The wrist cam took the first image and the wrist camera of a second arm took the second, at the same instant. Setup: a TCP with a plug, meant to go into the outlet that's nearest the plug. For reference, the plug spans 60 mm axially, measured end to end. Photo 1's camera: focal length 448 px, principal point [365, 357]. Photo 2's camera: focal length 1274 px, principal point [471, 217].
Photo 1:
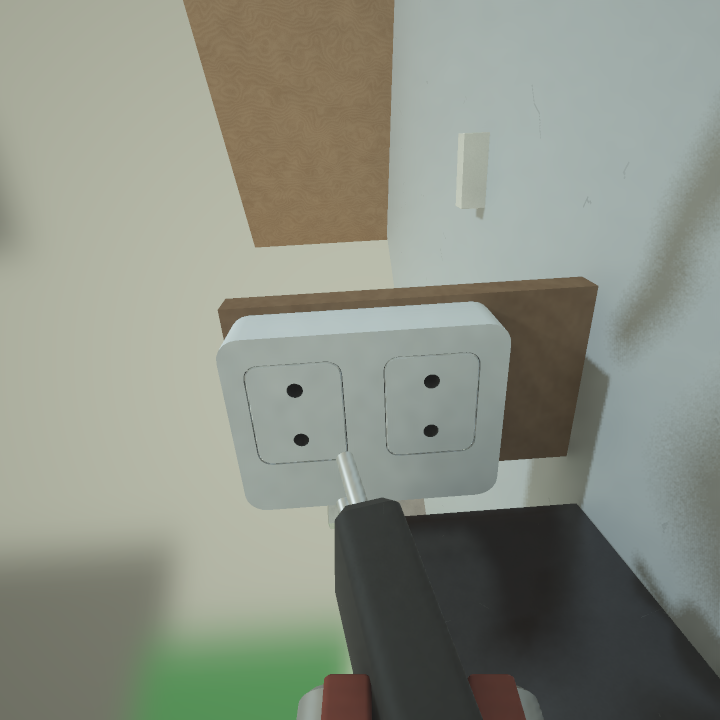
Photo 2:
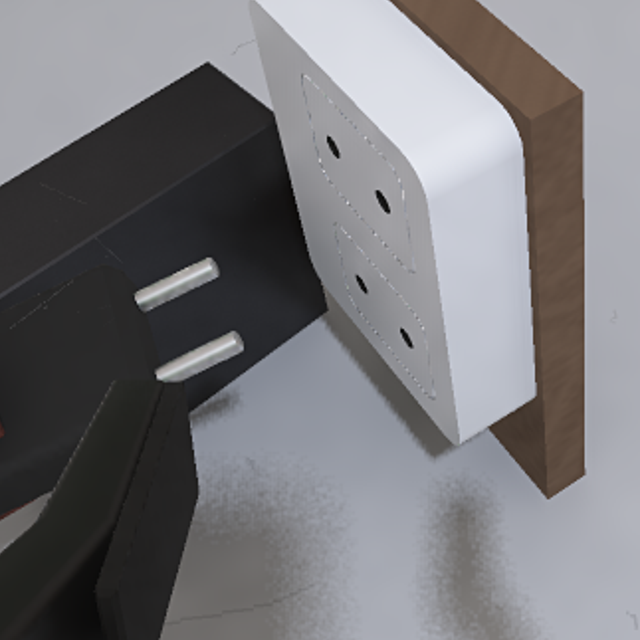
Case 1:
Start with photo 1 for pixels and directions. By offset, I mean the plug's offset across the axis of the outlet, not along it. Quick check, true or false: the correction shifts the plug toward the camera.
False
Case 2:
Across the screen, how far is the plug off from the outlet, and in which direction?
14.3 mm to the right
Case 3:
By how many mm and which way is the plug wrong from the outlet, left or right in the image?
14.3 mm right
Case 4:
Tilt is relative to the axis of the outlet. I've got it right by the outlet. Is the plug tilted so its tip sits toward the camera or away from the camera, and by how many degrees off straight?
Tip toward the camera, 12°
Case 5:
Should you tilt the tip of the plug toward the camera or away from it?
away
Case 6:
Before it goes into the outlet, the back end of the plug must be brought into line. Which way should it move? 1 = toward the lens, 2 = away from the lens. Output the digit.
1
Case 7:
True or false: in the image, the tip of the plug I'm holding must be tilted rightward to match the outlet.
True
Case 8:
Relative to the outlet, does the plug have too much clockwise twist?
Yes.
